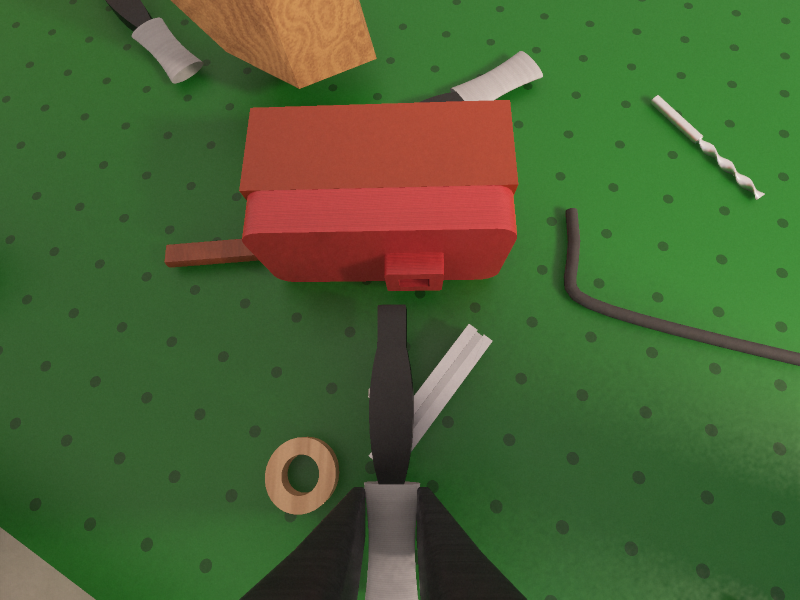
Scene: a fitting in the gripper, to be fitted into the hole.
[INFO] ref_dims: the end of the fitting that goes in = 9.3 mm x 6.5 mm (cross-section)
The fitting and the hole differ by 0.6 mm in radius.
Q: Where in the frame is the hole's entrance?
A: (414, 283)
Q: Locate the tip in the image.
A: (392, 306)
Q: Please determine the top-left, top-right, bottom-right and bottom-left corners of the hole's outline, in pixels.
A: (398, 279), (430, 278), (429, 286), (399, 286)
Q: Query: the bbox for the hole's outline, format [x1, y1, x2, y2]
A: [398, 278, 430, 286]
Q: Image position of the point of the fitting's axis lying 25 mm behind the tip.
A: (392, 382)
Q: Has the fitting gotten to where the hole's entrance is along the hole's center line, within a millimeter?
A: no
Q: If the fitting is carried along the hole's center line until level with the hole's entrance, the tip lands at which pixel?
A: (392, 283)
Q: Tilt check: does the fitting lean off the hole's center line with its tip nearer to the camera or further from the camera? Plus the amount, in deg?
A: 3° nearer
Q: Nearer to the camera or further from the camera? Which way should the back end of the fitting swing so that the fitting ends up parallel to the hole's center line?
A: nearer
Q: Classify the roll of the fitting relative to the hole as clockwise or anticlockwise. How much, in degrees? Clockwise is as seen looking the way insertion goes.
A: 2° anticlockwise
